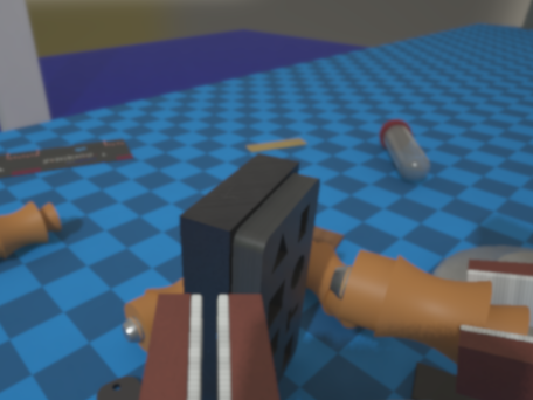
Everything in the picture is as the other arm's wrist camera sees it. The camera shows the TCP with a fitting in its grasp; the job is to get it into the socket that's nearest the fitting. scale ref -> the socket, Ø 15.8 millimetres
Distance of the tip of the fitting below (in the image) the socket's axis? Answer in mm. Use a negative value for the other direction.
-2.1

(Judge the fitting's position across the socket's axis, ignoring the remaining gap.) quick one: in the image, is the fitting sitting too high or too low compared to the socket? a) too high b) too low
a
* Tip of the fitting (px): (333, 278)
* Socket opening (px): (297, 272)
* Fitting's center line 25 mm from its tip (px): (399, 299)
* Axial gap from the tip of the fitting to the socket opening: 15.5 mm
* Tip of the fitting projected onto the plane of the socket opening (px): (296, 266)
